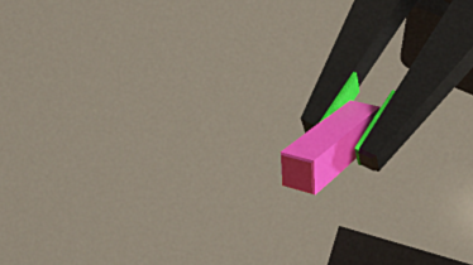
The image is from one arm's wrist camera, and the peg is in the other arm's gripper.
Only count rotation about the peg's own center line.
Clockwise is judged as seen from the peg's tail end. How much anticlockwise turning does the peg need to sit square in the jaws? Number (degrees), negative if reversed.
14
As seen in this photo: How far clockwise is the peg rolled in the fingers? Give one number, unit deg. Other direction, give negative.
-14
